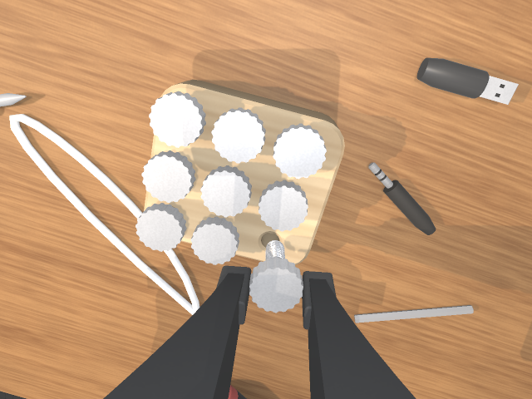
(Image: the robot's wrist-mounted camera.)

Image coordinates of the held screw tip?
(275, 247)
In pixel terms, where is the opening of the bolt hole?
(270, 242)
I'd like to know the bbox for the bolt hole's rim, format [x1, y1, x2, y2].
[260, 233, 279, 250]
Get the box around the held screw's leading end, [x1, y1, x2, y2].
[266, 240, 284, 255]
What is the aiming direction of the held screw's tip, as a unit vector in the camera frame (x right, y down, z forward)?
[0.01, -0.39, 0.92]
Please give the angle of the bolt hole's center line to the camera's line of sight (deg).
29.4°
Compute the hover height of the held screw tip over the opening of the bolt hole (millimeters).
6 mm
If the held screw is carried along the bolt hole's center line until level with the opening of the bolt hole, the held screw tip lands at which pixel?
(275, 240)
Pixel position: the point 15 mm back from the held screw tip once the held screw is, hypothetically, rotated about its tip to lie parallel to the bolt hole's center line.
(273, 267)
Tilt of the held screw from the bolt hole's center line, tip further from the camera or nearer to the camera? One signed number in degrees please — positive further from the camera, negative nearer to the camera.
0.0
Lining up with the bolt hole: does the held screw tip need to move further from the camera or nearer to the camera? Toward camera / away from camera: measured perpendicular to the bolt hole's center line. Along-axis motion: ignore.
further
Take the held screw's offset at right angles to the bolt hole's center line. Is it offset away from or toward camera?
Toward
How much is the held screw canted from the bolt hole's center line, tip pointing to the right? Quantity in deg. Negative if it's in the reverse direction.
-3.1
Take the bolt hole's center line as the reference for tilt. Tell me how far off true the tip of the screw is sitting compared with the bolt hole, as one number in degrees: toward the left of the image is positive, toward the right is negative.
3.1°
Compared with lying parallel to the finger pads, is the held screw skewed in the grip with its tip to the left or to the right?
left
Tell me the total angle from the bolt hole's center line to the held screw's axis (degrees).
3.1°
